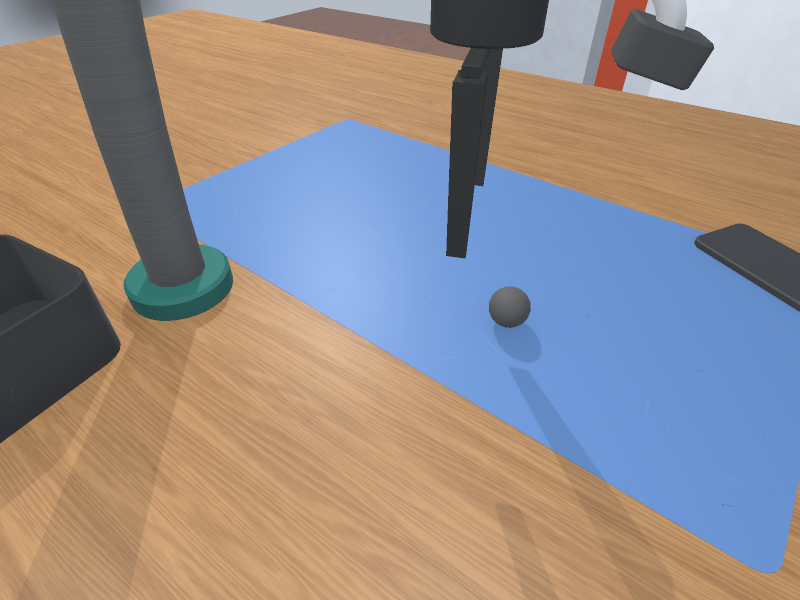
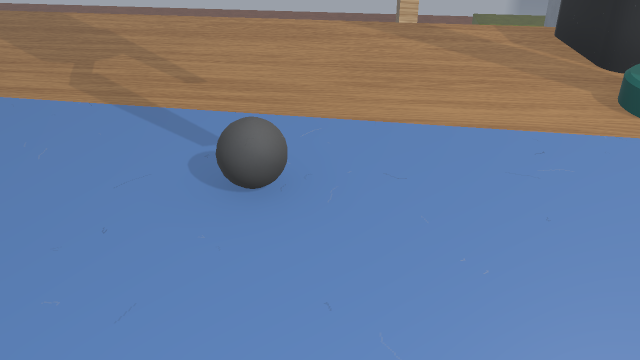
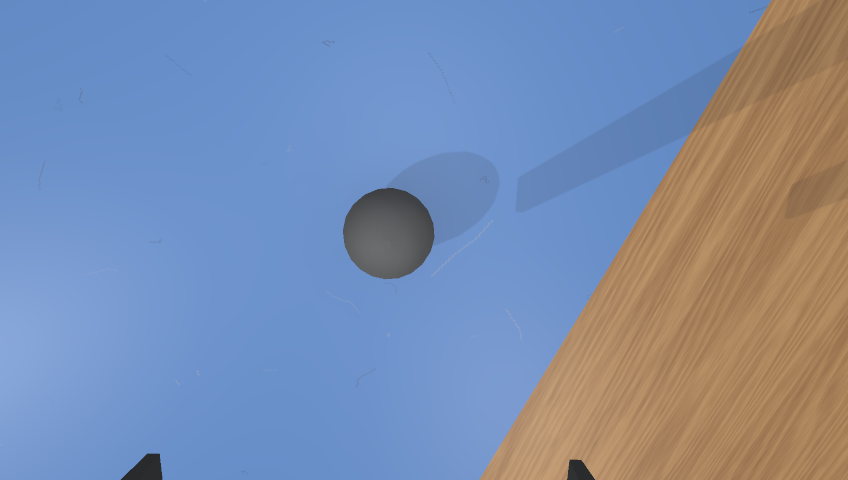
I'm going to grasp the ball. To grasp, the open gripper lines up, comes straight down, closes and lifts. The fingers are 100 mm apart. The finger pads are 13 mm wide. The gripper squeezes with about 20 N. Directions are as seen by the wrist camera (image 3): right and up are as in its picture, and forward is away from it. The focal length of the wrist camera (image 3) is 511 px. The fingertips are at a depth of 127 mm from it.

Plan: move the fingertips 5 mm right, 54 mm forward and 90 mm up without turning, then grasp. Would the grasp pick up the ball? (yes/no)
no
